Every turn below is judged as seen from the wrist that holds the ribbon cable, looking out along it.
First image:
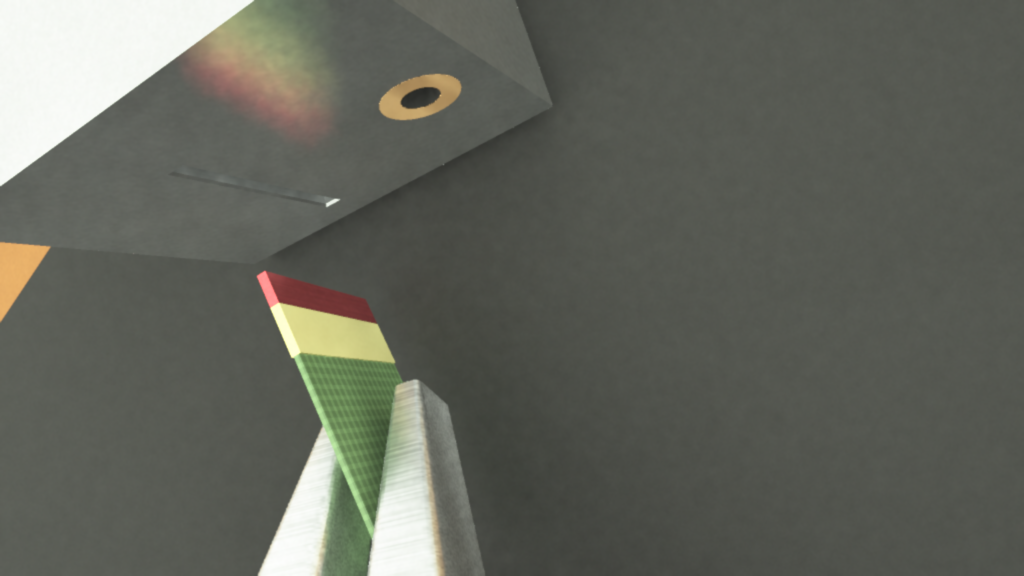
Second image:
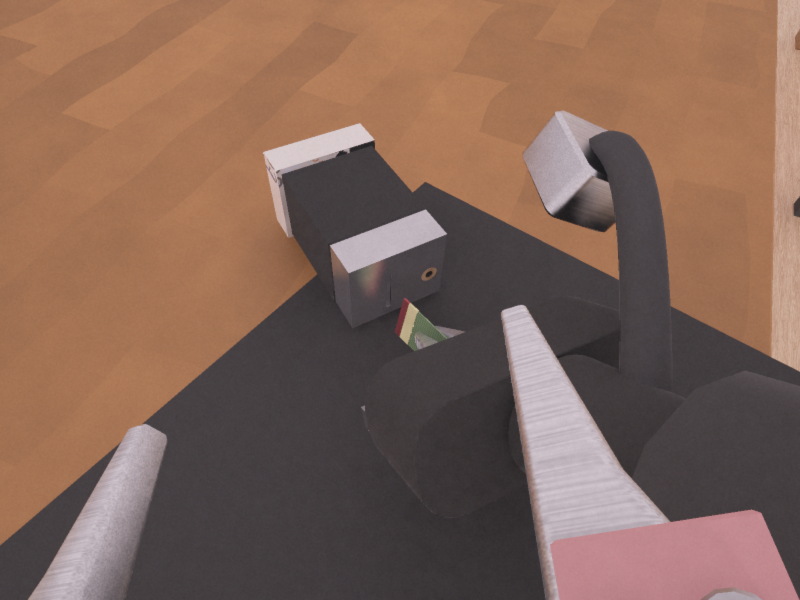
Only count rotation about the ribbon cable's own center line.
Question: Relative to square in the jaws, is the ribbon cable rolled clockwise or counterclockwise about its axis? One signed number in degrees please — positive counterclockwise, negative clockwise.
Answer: -8
